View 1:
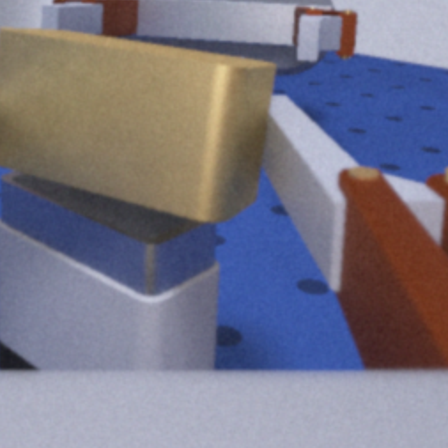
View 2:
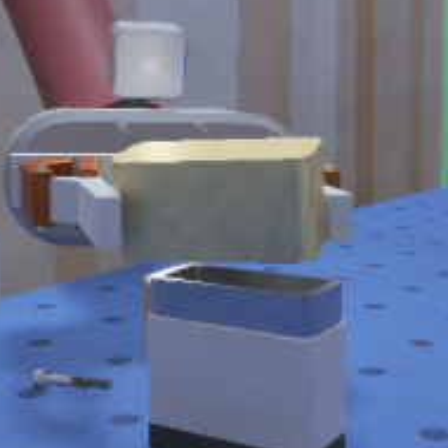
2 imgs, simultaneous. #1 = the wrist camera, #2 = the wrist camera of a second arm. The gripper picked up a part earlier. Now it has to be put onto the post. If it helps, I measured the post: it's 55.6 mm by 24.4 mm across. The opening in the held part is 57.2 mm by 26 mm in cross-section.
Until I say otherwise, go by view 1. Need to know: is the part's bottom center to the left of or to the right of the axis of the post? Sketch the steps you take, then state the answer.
Bottom at [118, 178], post at [102, 194]
Gap along the axis ≈ 7.8 mm
Pushed straight on, it lands at [117, 210]
Its miss has a component of 15.3 px right
Scale that way ≈ 4.16 px/mm
Offset = 15.3 / 4.16 = 3.7 mm
Answer: right
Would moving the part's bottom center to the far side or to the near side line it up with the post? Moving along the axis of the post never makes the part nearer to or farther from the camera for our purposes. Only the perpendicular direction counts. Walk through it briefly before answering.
View 1: bottom at [118, 178], post at [102, 194]
View 2: bottom at [225, 247], post at [244, 278]
Let g be the gap along the axis, d the offset away from view 1's camera, and s the offset to the right in view 1
s ≈ 3.7 mm
In view 1 it looks 3.7 mm out along the axis: 0.93 g + 0.38 d = 3.7
In view 2 it looks 9.4 mm out along the axis: 0.98 g - 0.21 d - 0.06 s = 9.4
Solving: g = 7.8 mm, d = -9.4 mm
Answer: far side
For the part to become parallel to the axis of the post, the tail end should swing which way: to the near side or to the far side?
near side
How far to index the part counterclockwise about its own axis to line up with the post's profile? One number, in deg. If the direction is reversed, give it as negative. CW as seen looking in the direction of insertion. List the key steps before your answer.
Across its bottom, its midline runs from [12, 151] to [243, 211]
Matched to the post, that would run from [35, 147] to [224, 219]
So it's rolled about 17° counterclockwise
Answer: -17
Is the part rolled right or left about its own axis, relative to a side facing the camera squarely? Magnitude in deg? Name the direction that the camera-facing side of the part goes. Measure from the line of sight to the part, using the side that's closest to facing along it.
26 deg left
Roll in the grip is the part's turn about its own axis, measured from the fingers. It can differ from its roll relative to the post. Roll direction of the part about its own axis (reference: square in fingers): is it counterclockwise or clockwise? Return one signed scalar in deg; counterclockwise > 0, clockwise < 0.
-27
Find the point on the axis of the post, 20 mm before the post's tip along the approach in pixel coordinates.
[103, 116]
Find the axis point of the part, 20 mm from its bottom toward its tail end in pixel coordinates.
[128, 93]
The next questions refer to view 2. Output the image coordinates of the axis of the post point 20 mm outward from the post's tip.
[244, 212]
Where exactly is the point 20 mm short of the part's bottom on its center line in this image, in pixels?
[220, 185]
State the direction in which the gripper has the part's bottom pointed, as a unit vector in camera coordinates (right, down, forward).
[0.07, 0.97, 0.24]
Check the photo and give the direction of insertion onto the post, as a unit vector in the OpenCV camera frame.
[0.00, 0.99, 0.12]
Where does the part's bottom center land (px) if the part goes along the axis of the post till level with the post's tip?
[225, 272]
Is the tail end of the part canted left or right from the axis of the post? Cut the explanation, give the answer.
left
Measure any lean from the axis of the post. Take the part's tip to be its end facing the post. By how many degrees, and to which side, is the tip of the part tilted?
4° to the right
